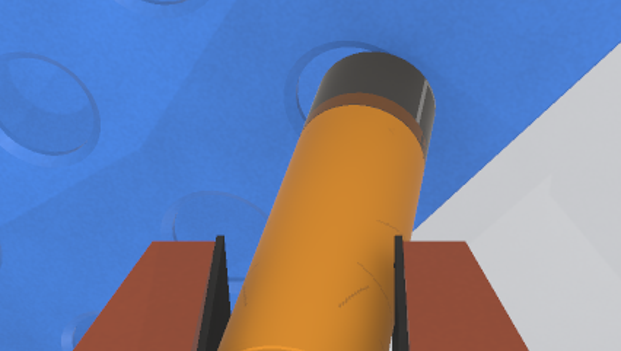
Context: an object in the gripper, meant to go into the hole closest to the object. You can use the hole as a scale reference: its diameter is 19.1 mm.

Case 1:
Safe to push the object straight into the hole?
No. Shift the object 3 mm to the left and 3 mm further from the camera. Then push it straight in.
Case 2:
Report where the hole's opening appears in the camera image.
(353, 105)
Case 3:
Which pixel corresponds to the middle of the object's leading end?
(376, 103)
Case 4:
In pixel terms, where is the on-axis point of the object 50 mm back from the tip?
(314, 318)
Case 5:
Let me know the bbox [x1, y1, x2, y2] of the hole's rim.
[294, 51, 413, 156]
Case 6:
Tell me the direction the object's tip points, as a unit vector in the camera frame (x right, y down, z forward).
[0.16, -0.54, 0.83]
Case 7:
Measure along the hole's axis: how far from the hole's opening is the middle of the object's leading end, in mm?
2 mm
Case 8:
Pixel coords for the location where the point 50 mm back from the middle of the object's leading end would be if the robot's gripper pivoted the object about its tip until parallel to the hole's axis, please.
(301, 316)
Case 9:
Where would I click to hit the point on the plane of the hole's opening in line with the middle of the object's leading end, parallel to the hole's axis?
(379, 95)
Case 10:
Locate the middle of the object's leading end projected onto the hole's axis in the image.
(350, 112)
